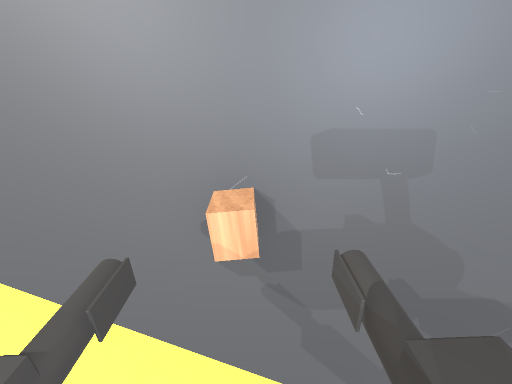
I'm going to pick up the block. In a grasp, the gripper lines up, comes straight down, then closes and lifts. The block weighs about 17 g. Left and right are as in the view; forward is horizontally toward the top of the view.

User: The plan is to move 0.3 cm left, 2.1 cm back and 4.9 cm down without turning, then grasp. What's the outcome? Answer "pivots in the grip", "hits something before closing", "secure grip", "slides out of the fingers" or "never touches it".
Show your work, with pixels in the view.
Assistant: Open fingertips: (170, 244) and (300, 239)
Their height above the table: 1.8 cm
Way in: clear.
The fingers overlap it by 1.4 cm from their tips.
Width at the pads: 2.6 cm
Once gripped, the pads press on it head-on.
Weight: about 17 g
Center of mass: (235, 222), 1.3 cm horizontally from the middle of where it's gripped
The pads can hold that.
Answer: secure grip
